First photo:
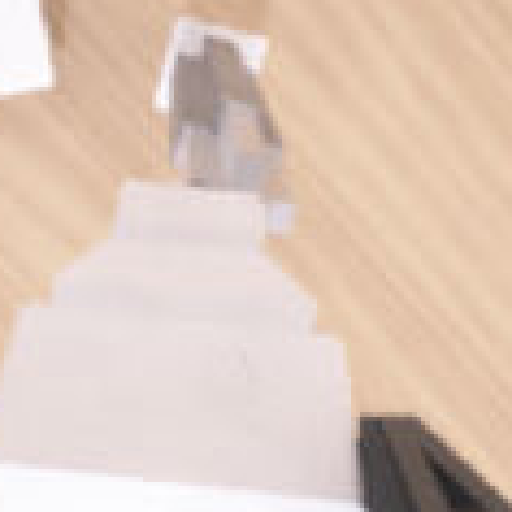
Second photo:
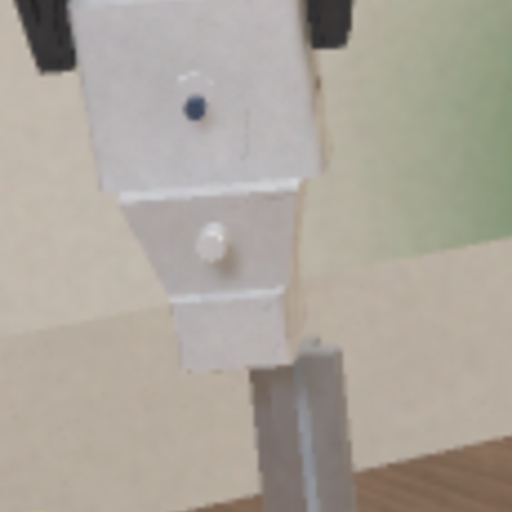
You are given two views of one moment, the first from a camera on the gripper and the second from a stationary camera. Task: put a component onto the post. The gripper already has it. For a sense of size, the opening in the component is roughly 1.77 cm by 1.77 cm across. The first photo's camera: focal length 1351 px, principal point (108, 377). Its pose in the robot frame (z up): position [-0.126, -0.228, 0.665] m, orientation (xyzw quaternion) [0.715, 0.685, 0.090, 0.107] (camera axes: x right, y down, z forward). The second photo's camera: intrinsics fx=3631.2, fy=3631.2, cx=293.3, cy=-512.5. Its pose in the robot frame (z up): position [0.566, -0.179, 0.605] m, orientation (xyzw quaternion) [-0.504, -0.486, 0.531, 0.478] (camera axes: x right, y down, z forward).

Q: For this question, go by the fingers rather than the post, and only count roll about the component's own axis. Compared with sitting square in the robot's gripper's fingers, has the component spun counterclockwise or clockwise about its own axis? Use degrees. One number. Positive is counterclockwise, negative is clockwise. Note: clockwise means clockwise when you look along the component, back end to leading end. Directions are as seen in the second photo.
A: -5

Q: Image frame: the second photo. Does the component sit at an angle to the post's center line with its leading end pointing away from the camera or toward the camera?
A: away

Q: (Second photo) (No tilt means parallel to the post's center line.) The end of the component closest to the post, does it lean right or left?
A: It leans right.

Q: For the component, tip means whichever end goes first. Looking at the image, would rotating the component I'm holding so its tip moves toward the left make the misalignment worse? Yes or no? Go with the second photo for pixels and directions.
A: No

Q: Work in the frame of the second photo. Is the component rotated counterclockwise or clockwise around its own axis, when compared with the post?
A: counterclockwise

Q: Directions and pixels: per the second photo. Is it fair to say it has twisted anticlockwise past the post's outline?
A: Yes

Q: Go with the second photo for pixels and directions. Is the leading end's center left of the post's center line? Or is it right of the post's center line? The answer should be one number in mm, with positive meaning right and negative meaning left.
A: -9

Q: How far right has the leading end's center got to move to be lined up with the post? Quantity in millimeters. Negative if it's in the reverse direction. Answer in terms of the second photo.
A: 9

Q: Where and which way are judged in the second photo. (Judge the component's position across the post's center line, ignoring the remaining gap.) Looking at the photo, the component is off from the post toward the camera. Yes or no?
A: Yes

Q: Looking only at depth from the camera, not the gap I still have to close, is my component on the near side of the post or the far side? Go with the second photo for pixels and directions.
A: It's on the near side.
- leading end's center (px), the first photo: (184, 249)
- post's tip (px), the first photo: (238, 207)
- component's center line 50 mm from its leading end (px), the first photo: (171, 434)
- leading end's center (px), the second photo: (245, 343)
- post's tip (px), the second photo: (294, 349)
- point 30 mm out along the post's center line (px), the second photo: (277, 186)
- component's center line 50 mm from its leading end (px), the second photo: (202, 85)
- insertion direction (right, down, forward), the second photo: [0.10, 0.99, 0.06]
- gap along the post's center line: 4 mm
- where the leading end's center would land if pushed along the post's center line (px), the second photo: (247, 362)
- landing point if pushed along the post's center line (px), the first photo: (184, 243)
